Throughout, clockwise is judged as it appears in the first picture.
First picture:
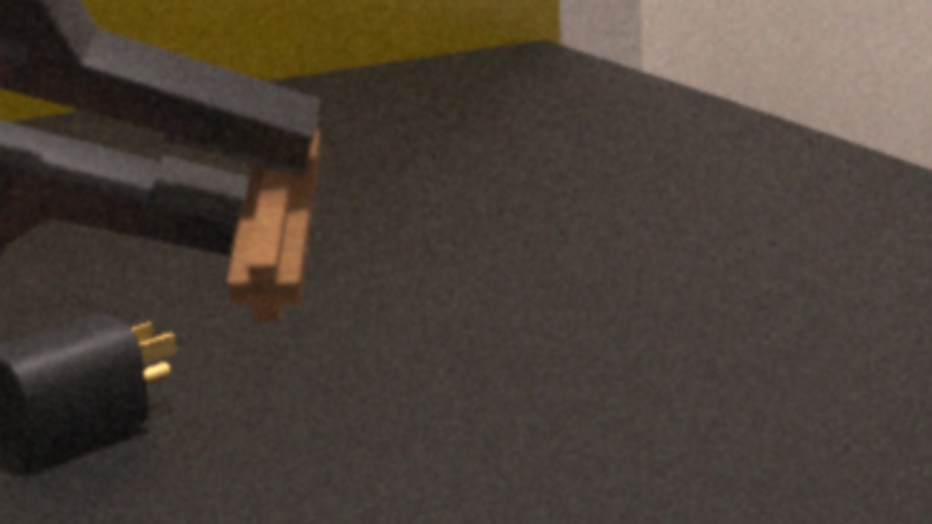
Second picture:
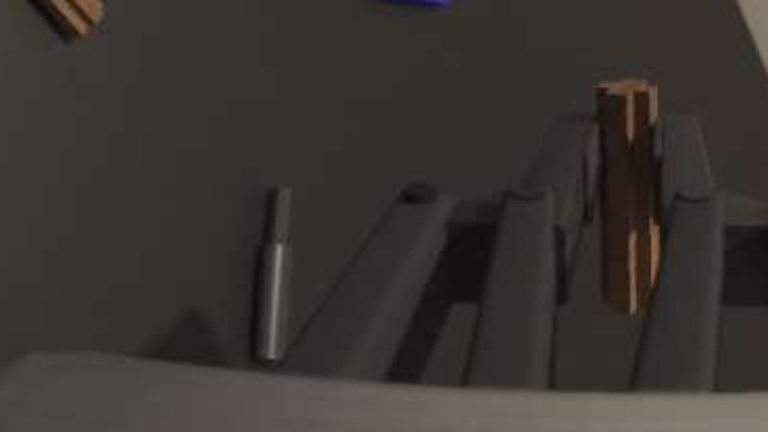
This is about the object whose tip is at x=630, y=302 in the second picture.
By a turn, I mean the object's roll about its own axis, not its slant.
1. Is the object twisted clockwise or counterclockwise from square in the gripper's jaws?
counterclockwise
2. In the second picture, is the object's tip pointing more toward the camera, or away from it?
away
